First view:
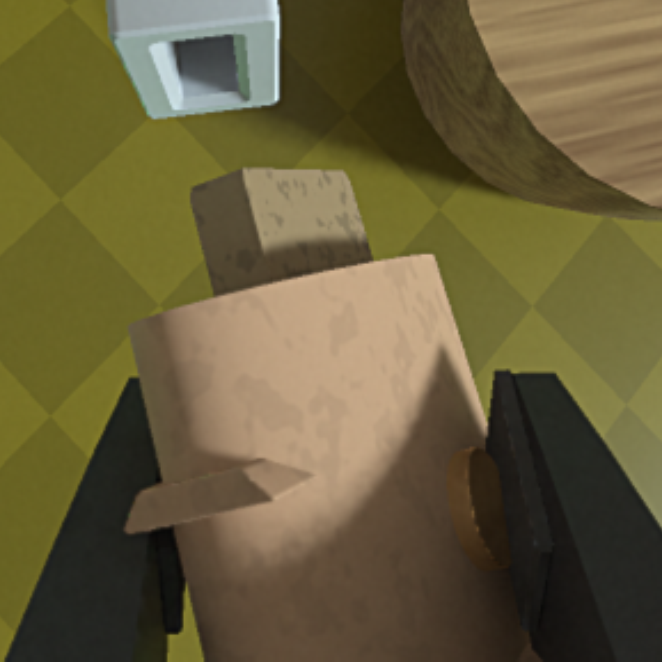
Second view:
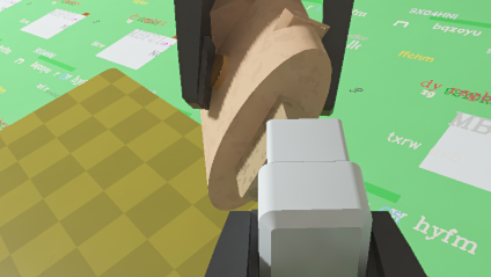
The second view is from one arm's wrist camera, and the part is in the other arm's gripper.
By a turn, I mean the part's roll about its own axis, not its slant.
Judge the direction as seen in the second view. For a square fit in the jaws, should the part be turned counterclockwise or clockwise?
Counterclockwise
